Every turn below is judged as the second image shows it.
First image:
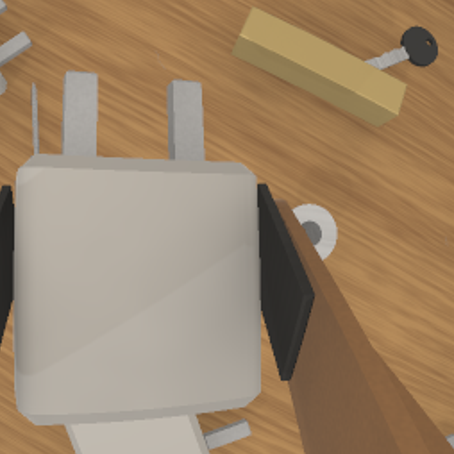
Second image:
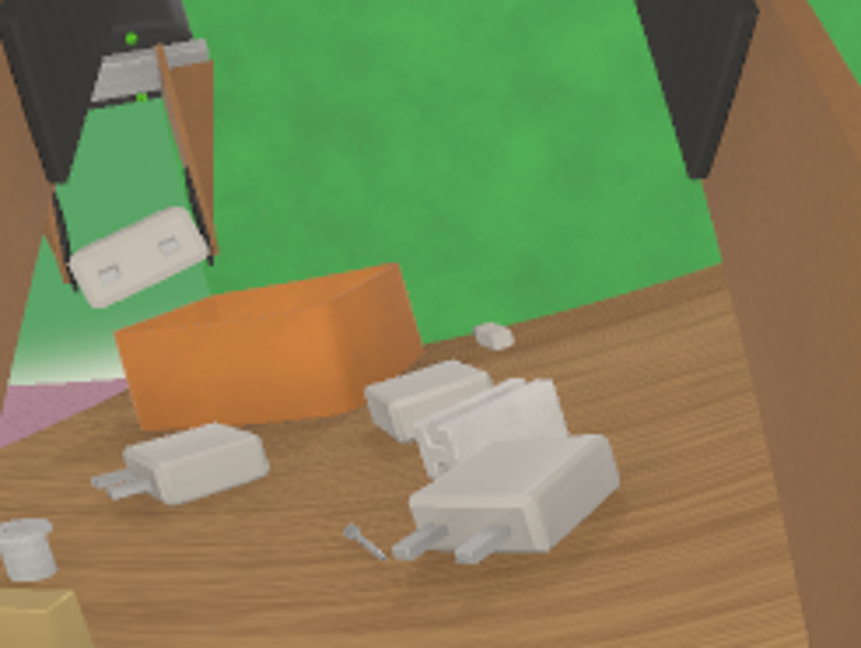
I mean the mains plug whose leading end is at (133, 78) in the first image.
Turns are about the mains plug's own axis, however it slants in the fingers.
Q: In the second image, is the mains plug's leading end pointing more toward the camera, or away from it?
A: toward
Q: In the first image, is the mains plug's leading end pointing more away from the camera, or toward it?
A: away
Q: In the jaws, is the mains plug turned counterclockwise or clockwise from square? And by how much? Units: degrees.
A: counterclockwise, 15°
